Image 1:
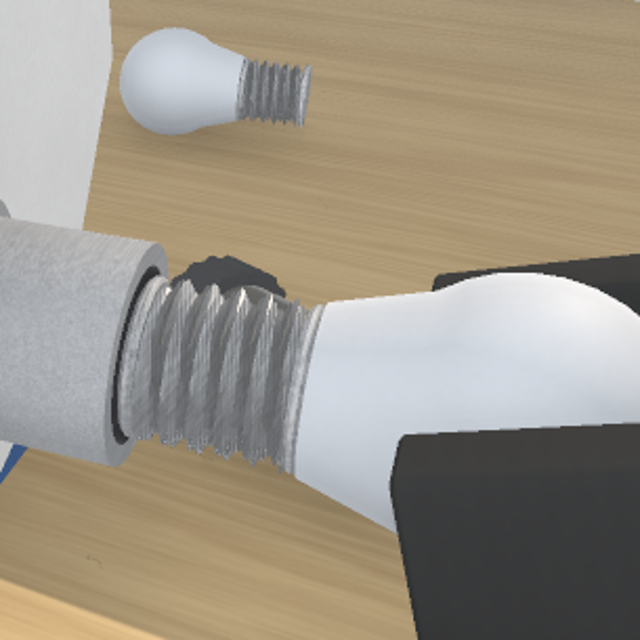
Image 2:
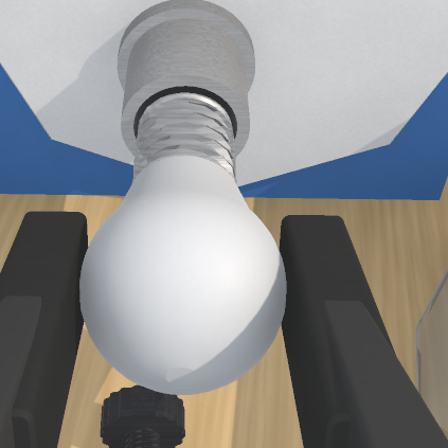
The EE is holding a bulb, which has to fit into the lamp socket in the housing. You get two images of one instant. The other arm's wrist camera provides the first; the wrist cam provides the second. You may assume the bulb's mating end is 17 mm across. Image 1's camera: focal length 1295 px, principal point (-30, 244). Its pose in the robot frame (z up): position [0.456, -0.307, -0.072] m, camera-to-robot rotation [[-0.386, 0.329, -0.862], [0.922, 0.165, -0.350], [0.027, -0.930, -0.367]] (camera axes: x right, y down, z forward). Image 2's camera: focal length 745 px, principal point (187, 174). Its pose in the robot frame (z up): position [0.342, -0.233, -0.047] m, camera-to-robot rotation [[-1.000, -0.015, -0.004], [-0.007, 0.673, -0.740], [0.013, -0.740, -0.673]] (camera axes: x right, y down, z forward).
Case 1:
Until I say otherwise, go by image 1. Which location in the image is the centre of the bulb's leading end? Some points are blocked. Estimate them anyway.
(140, 355)
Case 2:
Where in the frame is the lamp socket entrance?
(138, 355)
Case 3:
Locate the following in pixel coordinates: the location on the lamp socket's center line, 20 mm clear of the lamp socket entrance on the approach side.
(343, 396)
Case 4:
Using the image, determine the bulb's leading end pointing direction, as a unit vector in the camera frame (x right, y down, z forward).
[-0.92, -0.17, 0.35]
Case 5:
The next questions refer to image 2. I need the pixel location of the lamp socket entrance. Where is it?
(185, 128)
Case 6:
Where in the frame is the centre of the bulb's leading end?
(185, 129)
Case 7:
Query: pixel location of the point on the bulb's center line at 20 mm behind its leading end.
(184, 210)
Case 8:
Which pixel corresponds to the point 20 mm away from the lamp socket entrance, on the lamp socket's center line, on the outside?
(184, 209)
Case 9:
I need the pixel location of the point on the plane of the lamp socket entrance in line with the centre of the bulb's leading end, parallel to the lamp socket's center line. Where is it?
(185, 128)
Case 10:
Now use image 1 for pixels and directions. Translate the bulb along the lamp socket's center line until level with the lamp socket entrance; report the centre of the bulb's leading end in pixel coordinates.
(138, 355)
